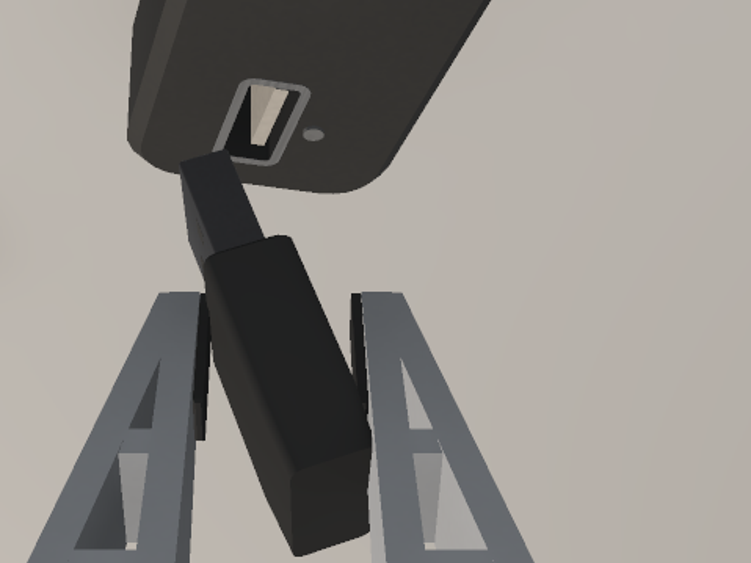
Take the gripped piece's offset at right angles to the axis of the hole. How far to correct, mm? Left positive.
-4.8 mm
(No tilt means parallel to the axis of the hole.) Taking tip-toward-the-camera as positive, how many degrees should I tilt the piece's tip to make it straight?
8 degrees
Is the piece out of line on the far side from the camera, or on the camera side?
On the camera side, 1.5 mm.
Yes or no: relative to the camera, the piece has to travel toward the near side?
No
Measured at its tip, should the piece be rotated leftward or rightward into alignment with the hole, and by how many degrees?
Rightward, 19°
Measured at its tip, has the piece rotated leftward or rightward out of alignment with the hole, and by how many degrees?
Leftward, 19°
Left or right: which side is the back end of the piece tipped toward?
Right
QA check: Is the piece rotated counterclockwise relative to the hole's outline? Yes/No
Yes
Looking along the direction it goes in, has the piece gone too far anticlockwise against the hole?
Yes
